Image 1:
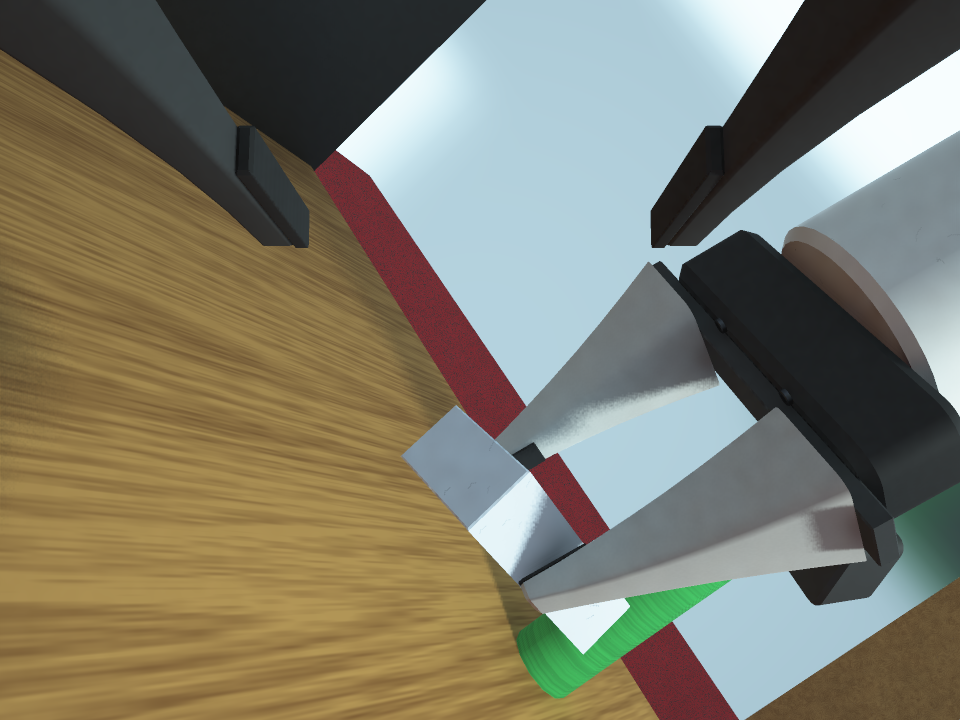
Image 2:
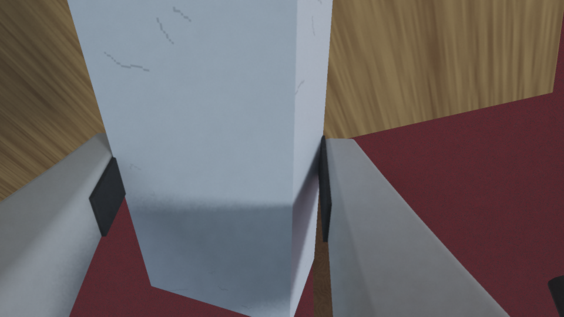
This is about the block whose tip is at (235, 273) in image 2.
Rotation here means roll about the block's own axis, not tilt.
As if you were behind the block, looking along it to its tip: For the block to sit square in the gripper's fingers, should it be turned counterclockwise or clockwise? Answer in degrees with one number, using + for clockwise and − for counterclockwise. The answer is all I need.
-17.1
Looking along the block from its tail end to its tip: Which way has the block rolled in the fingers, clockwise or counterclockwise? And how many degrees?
17.1 degrees clockwise
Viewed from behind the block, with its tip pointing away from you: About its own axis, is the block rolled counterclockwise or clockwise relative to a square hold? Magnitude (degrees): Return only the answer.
17.1 degrees clockwise
